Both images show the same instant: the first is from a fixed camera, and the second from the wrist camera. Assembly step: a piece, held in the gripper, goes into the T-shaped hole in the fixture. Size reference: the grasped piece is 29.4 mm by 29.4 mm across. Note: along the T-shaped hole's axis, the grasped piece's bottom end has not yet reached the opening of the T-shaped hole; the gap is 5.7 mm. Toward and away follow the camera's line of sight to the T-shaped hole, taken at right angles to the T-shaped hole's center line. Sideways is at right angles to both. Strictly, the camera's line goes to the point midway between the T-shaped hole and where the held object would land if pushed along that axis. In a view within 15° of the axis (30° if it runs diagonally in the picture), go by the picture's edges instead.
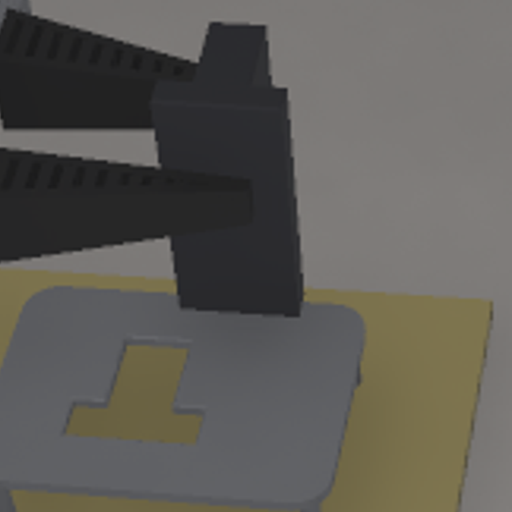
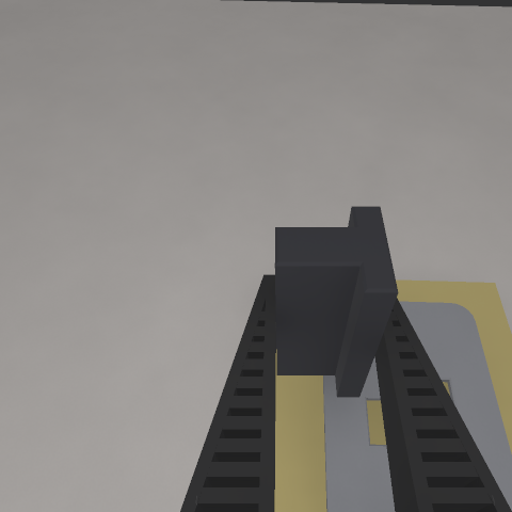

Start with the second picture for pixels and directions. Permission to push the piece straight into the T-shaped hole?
Not yet. Shift the piece 40.3 mm to the right and 1.6 mm toward the viewer. Then push it straight in.
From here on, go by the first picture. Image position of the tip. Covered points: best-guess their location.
[249, 272]
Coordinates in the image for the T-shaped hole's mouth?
[143, 387]
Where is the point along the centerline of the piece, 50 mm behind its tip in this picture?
[232, 119]
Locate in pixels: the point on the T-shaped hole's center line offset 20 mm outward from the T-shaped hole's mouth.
[129, 330]
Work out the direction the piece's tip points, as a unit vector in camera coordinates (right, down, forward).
[0.01, 0.65, 0.76]
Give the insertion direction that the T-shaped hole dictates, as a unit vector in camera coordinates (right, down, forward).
[0.05, 0.65, 0.76]
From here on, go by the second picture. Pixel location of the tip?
[316, 359]
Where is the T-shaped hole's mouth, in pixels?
[413, 421]
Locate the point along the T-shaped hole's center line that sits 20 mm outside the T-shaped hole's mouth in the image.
[429, 403]
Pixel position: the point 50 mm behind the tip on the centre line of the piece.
[326, 281]
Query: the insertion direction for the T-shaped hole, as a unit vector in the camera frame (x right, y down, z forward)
[-0.01, 0.60, 0.80]
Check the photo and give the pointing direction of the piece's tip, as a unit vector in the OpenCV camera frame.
[0.00, 0.63, 0.77]
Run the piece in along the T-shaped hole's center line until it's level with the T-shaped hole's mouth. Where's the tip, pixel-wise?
[315, 365]
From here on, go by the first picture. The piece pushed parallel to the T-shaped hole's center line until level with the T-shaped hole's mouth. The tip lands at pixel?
[252, 289]
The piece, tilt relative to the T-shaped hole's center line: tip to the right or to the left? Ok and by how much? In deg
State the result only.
left, 2°
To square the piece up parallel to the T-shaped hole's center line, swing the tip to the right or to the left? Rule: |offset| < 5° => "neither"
neither
